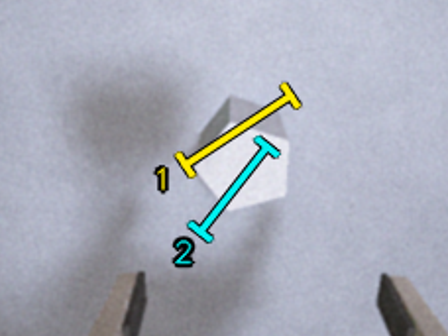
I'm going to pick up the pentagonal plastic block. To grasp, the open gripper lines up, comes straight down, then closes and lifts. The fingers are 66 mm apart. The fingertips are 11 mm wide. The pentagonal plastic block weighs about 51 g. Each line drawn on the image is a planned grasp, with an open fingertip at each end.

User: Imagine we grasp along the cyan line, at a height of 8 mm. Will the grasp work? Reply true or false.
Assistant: false
